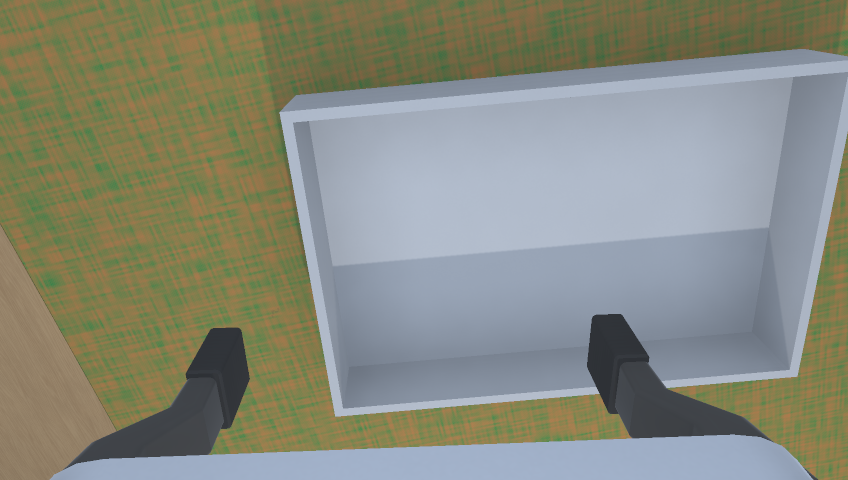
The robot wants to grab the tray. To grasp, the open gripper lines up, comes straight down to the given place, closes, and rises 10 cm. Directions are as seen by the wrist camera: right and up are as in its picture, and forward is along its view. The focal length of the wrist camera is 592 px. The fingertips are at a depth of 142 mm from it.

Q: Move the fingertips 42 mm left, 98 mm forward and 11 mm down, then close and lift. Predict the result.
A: The fingers miss it, and close on air.
